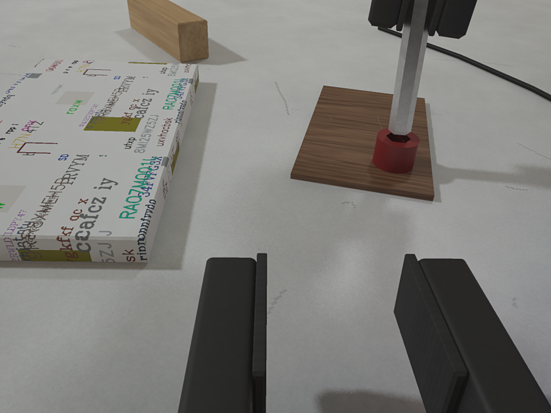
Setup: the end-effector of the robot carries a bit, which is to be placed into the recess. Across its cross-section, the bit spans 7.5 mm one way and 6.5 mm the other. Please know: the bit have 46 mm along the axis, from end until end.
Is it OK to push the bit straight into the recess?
Not yet. Swing the bit's top 3° right, pivoting on its tip. Move the bit 1.2 mm closer to the camera. Then push it straight in.
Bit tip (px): (399,131)
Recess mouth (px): (398,137)
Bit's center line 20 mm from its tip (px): (408,73)
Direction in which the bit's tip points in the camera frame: [0.00, 0.82, 0.57]
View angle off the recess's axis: 64°
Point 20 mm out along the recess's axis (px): (411,80)
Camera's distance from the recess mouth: 16.2 cm
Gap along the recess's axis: 1.5 mm
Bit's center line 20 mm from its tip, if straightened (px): (412,74)
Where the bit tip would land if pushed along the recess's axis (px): (398,135)
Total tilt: 4°
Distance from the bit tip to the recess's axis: 1.2 mm
